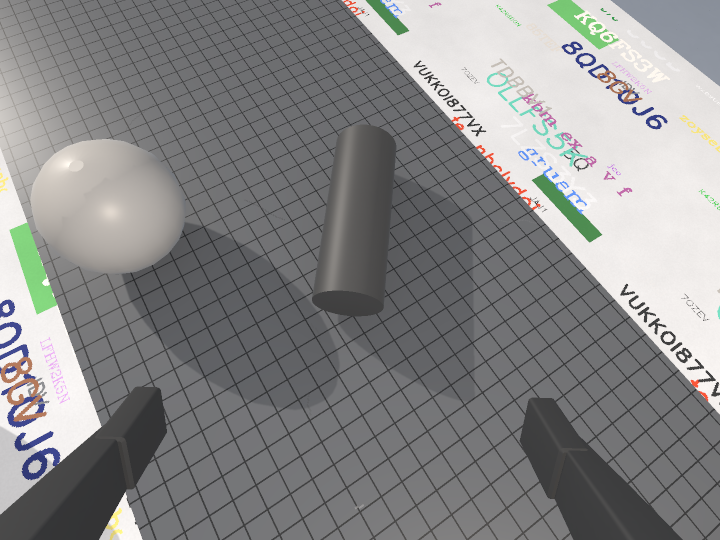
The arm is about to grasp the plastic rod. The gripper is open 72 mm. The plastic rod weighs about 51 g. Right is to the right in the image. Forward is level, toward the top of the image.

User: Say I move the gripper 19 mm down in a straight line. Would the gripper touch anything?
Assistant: No.
